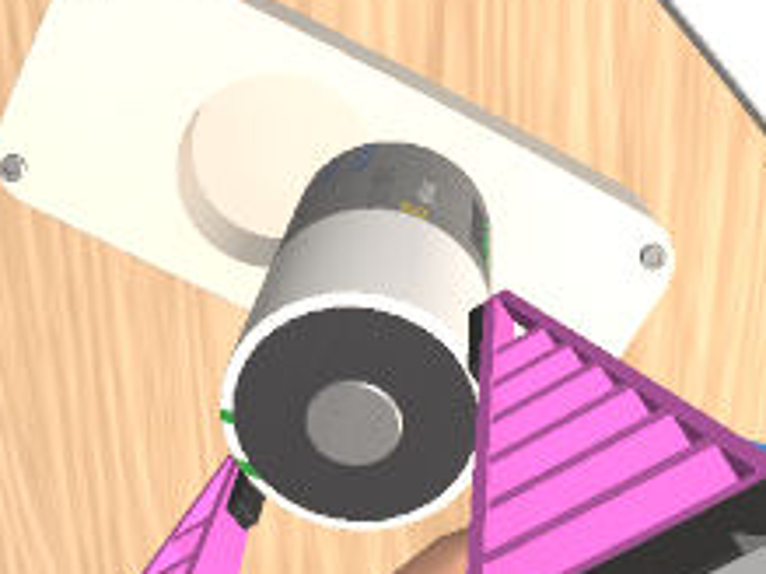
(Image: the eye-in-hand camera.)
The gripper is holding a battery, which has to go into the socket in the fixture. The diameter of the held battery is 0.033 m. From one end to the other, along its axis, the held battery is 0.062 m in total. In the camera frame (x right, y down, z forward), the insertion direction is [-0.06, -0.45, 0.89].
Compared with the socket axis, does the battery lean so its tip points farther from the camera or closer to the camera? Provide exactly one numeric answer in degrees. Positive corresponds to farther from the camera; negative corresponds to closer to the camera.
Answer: -4
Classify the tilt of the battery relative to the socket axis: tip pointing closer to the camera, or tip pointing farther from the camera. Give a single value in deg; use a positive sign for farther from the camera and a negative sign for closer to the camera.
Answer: -4
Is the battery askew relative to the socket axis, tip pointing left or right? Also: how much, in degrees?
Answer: Right, 3 degrees
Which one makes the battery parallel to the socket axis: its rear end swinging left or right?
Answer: Right
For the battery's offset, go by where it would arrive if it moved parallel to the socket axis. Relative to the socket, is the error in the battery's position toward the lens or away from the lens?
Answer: Away from the lens
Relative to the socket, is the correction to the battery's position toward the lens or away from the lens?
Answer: Toward the lens
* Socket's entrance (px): [275, 173]
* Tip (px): [392, 234]
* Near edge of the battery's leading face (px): [412, 142]
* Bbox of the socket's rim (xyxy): [175, 73, 376, 268]
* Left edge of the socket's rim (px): [176, 156]
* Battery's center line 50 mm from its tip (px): [362, 376]
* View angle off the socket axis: 16 degrees
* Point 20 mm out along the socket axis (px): [261, 207]
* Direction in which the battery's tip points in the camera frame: [0.01, -0.50, 0.87]
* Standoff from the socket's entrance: 4.0 mm
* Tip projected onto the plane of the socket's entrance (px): [392, 227]
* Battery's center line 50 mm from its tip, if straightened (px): [389, 358]
